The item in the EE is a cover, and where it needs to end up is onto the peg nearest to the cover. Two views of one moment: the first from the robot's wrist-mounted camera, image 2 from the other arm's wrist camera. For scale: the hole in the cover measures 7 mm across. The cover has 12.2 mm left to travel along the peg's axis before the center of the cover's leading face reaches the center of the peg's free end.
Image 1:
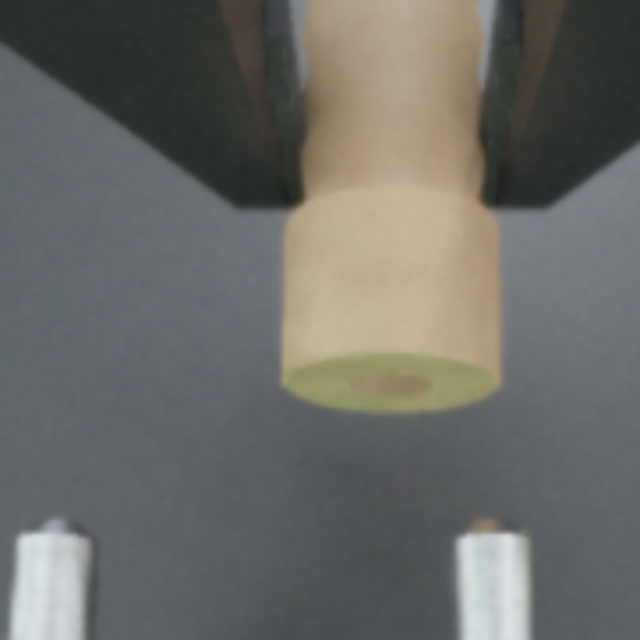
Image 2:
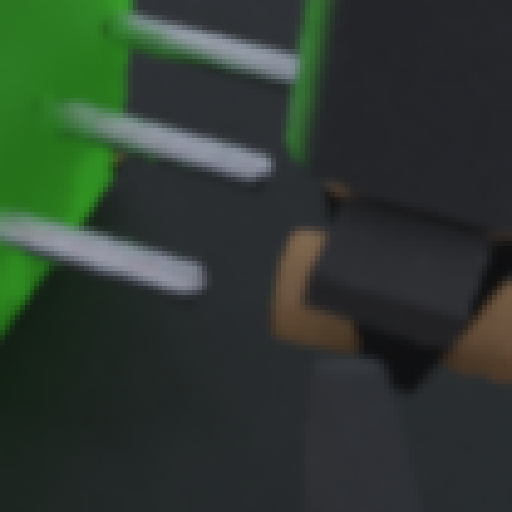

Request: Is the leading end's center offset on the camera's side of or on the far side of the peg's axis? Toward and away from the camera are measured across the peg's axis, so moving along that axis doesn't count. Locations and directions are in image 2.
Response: Far side

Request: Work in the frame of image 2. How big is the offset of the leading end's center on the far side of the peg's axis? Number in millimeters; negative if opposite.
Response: +6.5

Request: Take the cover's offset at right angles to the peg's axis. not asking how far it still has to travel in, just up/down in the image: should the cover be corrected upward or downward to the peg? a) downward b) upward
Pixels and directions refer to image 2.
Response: a

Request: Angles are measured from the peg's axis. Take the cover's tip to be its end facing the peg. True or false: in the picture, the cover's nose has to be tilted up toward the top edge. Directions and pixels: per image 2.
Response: True

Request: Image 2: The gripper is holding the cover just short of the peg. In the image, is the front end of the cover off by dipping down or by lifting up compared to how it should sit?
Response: down

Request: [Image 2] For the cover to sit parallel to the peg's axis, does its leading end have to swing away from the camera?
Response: No

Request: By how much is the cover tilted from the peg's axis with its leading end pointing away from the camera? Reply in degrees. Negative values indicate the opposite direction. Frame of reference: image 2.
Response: +4
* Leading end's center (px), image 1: (391, 385)
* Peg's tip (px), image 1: (491, 524)
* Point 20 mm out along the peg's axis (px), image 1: (486, 296)
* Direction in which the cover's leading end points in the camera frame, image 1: [0.00, 0.99, -0.16]
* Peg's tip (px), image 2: (203, 288)
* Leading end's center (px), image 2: (287, 283)
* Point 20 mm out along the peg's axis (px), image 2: (319, 323)
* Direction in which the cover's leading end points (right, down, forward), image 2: [-0.93, -0.24, 0.29]
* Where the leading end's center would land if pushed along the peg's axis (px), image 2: (219, 263)
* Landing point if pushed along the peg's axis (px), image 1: (391, 526)
